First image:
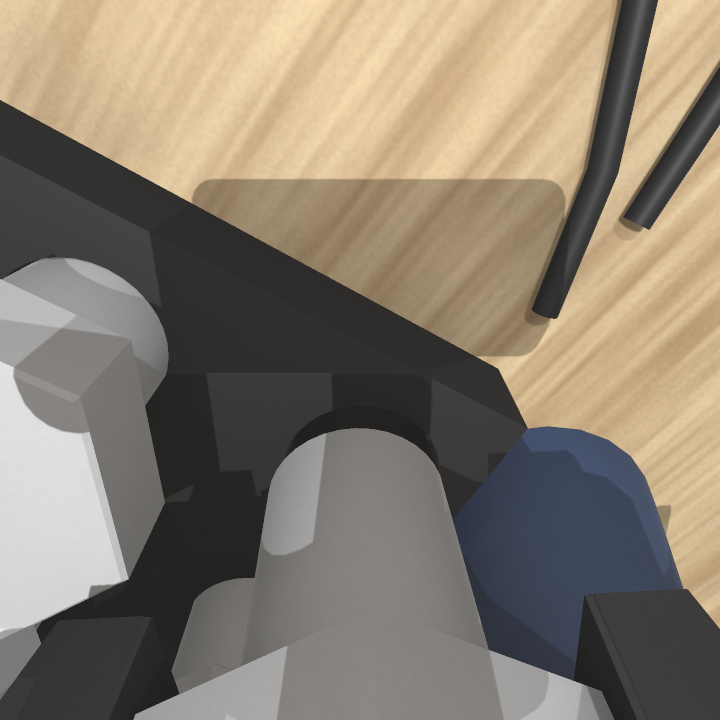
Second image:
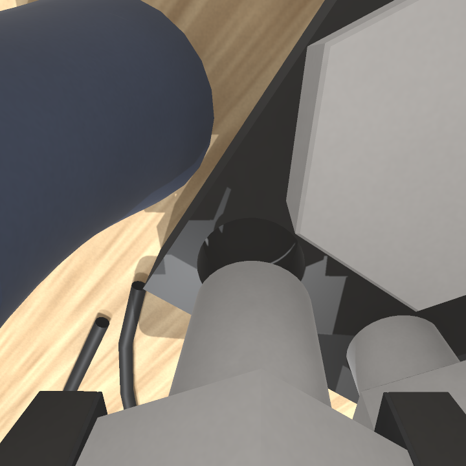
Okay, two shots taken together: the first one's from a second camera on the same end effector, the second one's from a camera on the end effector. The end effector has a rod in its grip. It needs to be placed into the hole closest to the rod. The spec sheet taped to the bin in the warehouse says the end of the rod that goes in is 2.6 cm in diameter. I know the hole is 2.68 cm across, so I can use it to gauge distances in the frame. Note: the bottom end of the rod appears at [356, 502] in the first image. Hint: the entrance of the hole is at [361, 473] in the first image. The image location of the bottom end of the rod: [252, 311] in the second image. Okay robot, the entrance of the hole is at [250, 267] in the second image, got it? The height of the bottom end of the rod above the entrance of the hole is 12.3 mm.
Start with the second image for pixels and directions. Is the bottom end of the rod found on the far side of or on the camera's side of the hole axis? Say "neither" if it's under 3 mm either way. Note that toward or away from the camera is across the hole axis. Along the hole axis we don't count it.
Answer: Far side
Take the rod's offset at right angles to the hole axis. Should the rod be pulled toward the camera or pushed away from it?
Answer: pulled
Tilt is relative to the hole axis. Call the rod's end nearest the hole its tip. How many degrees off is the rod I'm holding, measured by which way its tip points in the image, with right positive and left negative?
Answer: 2.5°
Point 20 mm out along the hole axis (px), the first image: [361, 562]
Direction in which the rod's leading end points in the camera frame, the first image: [-0.05, -0.44, 0.90]
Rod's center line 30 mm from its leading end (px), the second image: [247, 436]
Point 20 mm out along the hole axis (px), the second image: [251, 319]
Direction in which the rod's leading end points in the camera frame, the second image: [0.07, -0.44, 0.89]
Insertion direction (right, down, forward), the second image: [0.03, -0.44, 0.90]
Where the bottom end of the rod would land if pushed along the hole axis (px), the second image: [252, 280]
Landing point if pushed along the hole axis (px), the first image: [357, 454]
